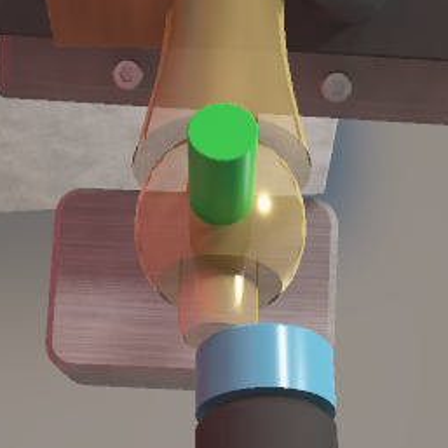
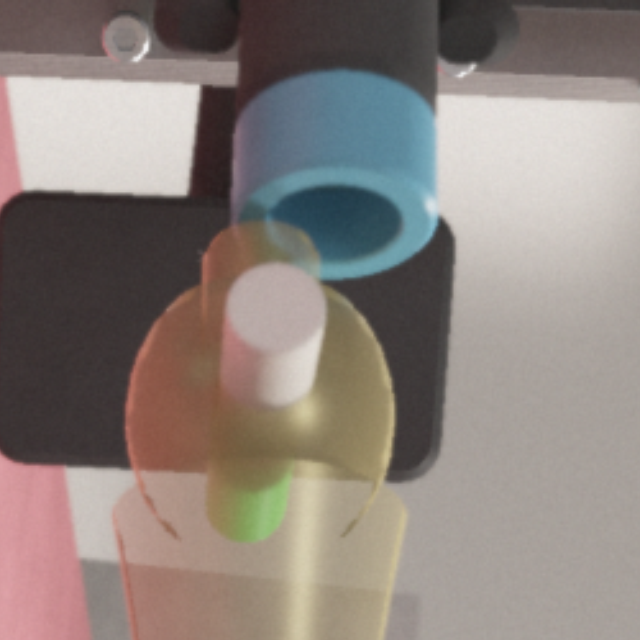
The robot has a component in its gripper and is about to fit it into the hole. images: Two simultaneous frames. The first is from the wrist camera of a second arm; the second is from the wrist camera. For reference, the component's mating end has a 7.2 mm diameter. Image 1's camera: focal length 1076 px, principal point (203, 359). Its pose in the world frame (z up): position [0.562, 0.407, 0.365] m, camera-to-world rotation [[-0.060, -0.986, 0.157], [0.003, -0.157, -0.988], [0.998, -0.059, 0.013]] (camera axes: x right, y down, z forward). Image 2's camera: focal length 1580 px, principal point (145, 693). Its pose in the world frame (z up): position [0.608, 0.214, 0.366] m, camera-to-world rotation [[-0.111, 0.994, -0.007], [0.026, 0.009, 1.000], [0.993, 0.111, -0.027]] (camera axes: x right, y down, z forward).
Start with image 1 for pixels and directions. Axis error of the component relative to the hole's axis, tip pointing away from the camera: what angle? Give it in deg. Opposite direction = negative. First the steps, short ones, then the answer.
Tip at (217, 338)
30 mm back along its center line: (223, 71)
If it were straight, that would be at (216, 73)
The difference has a component of 2.3 px towards the camera
At about 6.62 px/mm, that's 2.3 / 6.62 = 0.3 mm
Its rear end leans asin(0.3 / 30) = 1° that way, so its tip points away from the camera
=> 1

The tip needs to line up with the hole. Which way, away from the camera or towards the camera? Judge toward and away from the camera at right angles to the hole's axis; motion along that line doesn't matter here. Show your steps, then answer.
Tip at (217, 338), hole at (263, 352)
Gap along the axis ≈ 0.2 mm
Pushed straight in, it lands at (217, 340)
Its miss has a component of 12.5 px towards the camera
Scale that way ≈ 4.88 px/mm
Offset = 12.5 / 4.88 = 2.6 mm
=> Away

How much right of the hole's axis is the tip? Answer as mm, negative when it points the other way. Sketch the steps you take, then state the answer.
Tip at (217, 338), hole at (263, 352)
Gap along the axis ≈ 0.2 mm
Pushed straight in, it lands at (217, 340)
Its miss has a component of 45.9 px left
Scale that way ≈ 11.07 px/mm
Offset = 45.9 / 11.07 = 4.1 mm
=> -4.1

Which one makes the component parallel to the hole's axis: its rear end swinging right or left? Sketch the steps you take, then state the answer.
Tip at (217, 338)
30 mm back along its center line: (223, 71)
If it were straight, that would be at (216, 73)
The difference has a component of 7.8 px right
At about 9.87 px/mm, that's 7.8 / 9.87 = 0.8 mm
Its rear end leans asin(0.8 / 30) = 2° that way, so its tip points left
=> Left

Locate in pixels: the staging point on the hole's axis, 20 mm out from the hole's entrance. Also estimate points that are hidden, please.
(258, 171)

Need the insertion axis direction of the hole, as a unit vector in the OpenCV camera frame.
[0.00, 0.90, -0.43]

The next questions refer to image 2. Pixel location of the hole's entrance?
(333, 226)

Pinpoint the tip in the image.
(261, 248)

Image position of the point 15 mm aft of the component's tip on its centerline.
(258, 471)

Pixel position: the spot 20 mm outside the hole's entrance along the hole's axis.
(325, 531)

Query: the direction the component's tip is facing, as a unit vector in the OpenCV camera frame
[0.03, -0.96, 0.28]

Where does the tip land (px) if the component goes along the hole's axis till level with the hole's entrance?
(261, 245)
